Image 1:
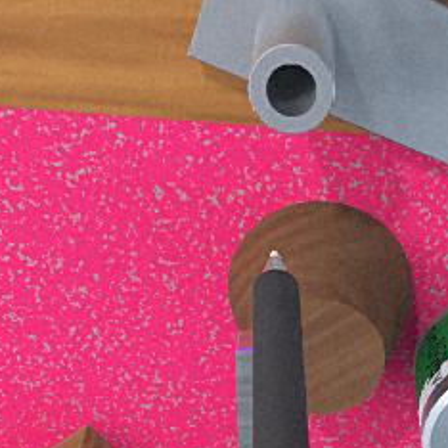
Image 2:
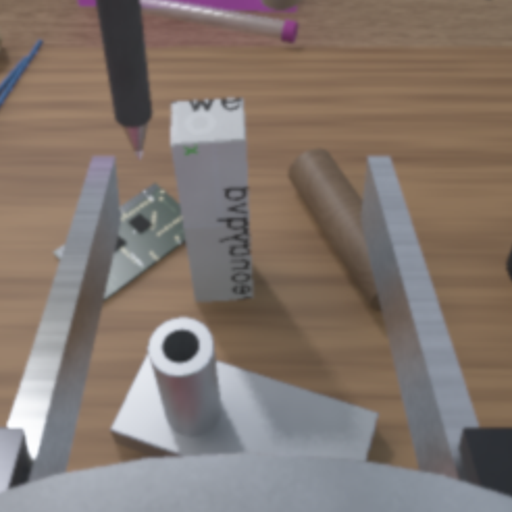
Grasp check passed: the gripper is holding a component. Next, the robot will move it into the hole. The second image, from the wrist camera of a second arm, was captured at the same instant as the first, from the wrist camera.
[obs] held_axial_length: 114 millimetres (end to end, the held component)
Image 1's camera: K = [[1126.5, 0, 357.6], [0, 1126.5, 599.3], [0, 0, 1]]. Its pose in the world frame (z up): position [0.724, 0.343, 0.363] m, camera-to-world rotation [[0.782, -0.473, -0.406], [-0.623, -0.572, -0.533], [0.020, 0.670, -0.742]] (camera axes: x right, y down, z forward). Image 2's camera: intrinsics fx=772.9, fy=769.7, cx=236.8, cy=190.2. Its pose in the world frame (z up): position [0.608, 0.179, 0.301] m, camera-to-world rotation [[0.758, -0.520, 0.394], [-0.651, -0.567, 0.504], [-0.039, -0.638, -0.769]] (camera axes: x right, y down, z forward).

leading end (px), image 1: [274, 252]
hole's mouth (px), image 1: [291, 90]
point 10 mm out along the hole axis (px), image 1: [290, 105]
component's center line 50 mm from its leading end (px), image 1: [280, 415]
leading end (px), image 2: [139, 158]
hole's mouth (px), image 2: [180, 345]
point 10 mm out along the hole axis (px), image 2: [177, 329]
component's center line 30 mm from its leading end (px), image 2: [125, 54]
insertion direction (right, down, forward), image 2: [0.04, 0.64, 0.77]
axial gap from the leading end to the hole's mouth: 85.0 mm
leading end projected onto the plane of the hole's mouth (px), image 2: [177, 345]
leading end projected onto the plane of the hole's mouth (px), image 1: [287, 89]
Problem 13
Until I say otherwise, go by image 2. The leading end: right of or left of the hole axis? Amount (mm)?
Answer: left, 0.9 mm
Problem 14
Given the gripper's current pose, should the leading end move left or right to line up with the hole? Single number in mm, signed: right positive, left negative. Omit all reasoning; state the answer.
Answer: +0.9
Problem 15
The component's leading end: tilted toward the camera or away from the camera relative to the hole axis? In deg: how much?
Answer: away, 2°
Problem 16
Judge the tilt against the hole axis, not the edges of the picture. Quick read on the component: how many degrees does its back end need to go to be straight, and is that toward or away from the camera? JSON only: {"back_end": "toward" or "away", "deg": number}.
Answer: {"back_end": "away", "deg": 2}
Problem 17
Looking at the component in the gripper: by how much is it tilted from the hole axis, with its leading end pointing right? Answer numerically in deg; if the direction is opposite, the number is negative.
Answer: -2
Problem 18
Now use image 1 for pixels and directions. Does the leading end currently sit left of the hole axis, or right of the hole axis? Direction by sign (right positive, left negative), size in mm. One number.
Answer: -0.9
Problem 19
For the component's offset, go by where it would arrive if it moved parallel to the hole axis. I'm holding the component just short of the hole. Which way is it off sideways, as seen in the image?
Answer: Left.
